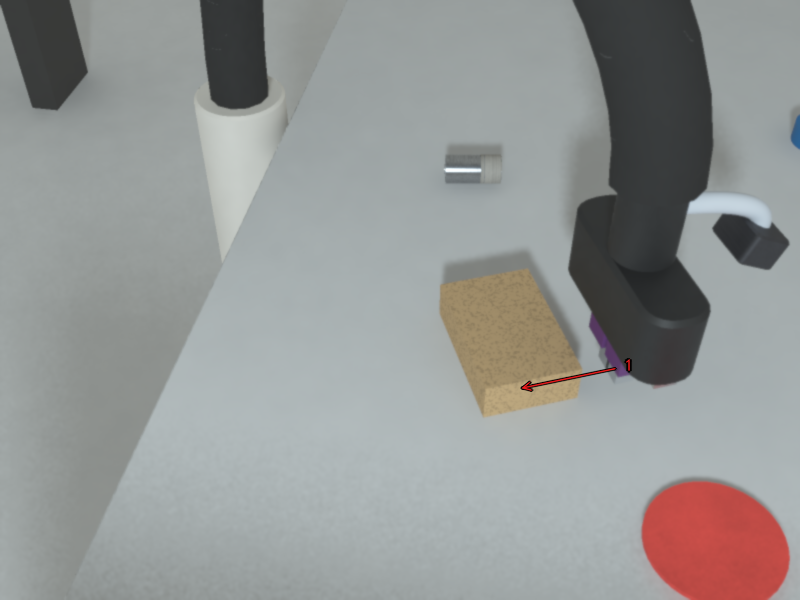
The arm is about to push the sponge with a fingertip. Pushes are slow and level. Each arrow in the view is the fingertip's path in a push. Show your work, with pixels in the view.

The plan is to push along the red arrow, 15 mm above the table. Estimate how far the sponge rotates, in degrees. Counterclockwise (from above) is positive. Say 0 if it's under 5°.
Center of mass: (506, 339)
Path: (615, 368) to (522, 387)
Looking along the push, its line passes 47 mm left of the center of mass.
Pushing on the left turns it clockwise.
Answer: -32
